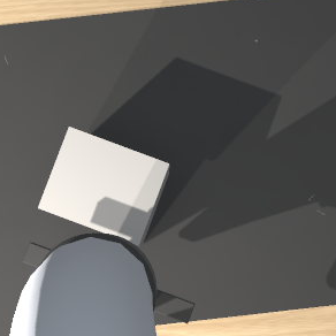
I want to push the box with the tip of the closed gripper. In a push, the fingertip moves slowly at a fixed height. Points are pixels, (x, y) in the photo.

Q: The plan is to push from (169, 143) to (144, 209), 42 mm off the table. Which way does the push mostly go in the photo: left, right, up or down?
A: down

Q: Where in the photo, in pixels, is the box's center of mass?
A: (108, 189)

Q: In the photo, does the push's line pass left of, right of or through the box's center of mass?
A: Right of it

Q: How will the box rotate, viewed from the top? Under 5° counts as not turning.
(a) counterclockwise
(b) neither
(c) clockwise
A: c
